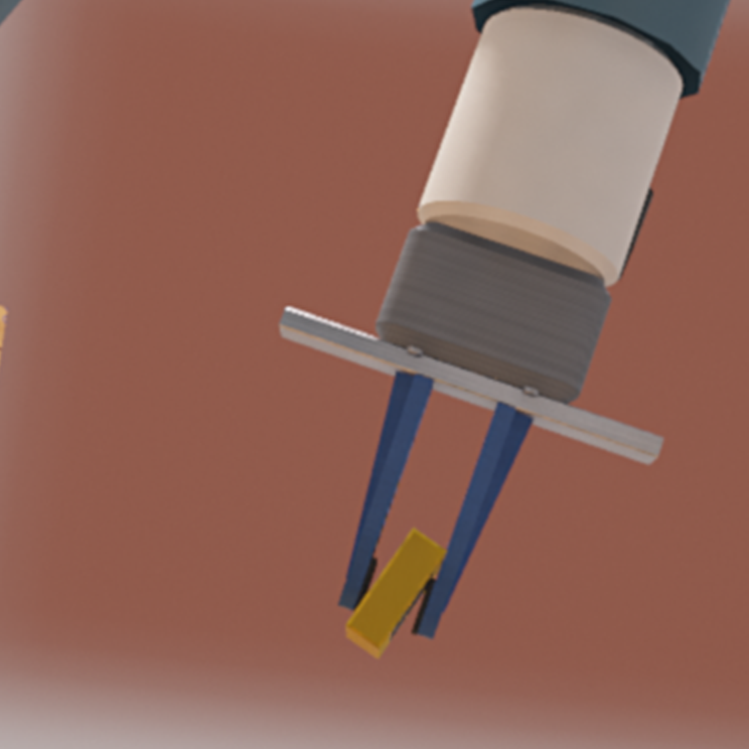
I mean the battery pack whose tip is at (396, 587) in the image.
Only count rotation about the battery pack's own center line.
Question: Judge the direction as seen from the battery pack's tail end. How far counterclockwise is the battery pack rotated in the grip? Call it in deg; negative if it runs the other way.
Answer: 15
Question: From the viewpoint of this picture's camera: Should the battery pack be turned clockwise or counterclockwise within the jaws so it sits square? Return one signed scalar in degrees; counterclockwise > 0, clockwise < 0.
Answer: 15
